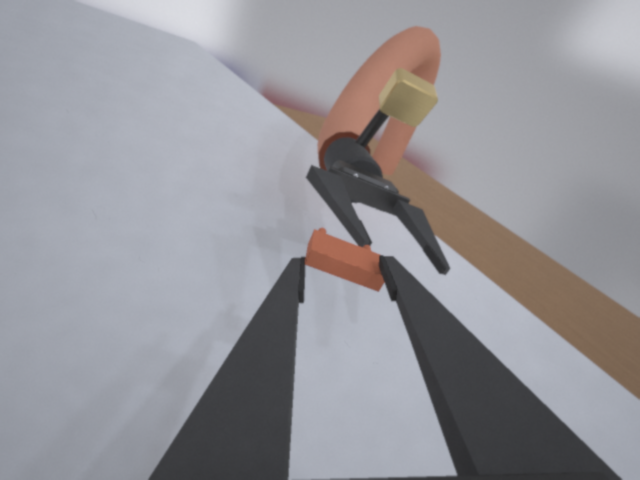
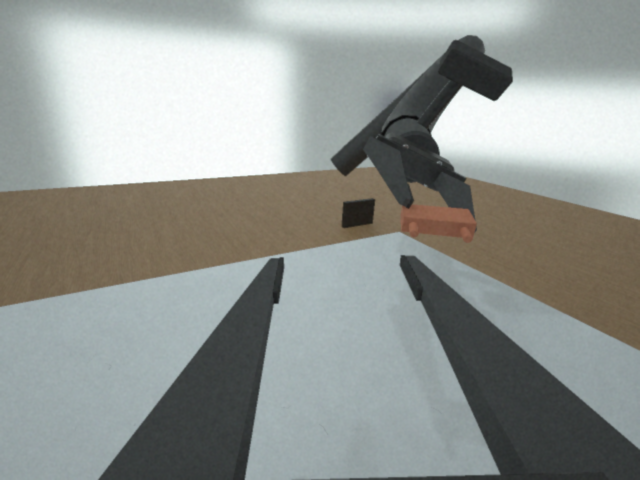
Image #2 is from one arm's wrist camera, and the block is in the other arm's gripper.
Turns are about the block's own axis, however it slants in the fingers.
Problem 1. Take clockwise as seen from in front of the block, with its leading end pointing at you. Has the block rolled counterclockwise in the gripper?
Yes
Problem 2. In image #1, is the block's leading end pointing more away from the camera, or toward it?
Away
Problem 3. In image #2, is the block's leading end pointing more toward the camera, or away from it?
Toward
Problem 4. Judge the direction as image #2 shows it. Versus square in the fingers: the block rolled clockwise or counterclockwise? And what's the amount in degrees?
Counterclockwise, 23°
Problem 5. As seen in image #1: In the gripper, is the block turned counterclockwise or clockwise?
Clockwise
